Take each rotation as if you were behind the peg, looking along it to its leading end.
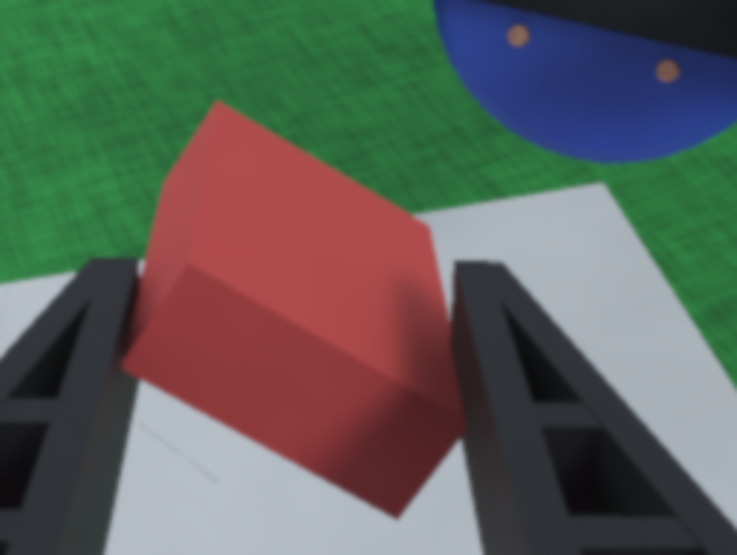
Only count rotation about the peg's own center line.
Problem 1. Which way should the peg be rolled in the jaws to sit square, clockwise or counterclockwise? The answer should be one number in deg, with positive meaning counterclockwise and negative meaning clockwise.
32

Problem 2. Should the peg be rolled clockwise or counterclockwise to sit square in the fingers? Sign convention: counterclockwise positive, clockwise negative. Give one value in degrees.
32

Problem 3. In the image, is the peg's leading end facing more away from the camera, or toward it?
away
